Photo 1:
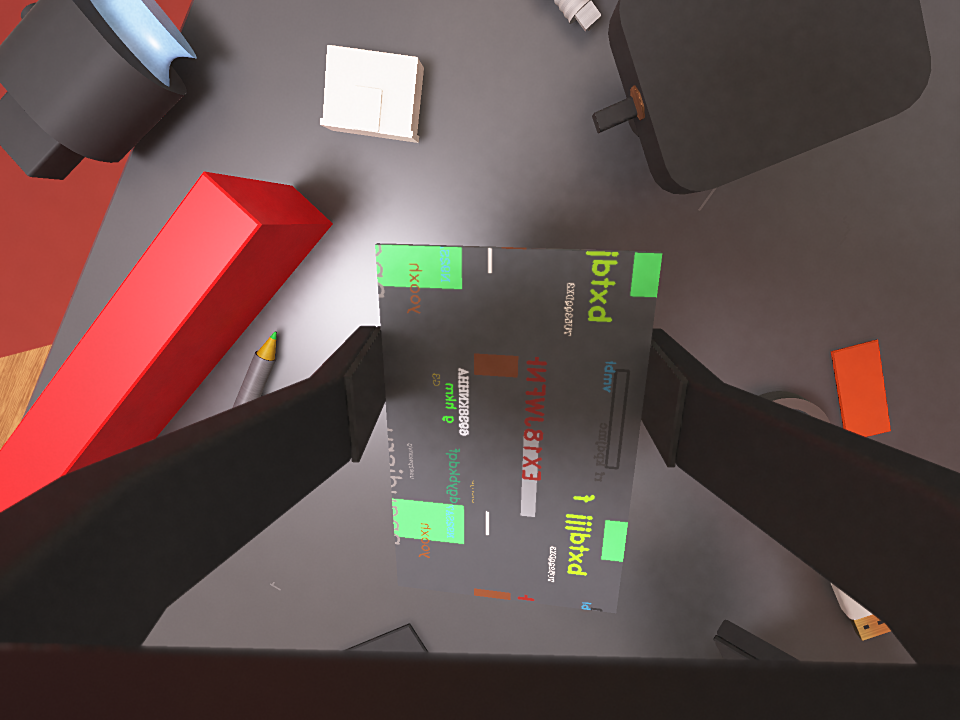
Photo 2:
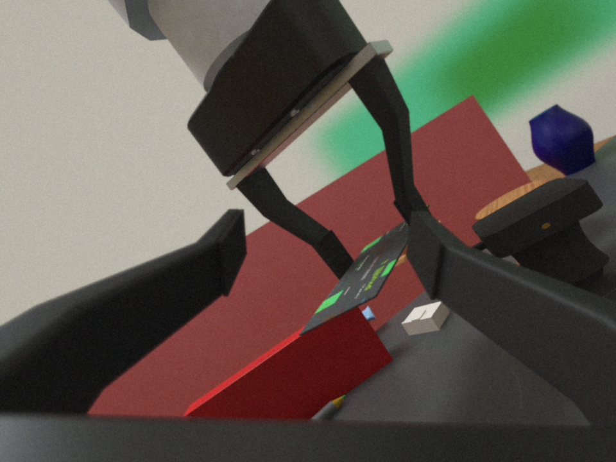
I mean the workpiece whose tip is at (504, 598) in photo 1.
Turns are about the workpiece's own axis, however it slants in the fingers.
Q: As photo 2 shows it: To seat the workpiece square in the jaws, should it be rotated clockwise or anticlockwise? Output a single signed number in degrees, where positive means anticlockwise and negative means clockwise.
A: -8
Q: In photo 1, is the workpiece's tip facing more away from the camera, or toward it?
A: Away
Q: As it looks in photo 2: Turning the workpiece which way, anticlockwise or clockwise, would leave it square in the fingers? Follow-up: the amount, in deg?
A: Clockwise, 8 degrees
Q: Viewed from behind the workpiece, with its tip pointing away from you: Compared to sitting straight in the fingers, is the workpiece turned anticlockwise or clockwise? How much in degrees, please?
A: Clockwise, 8 degrees
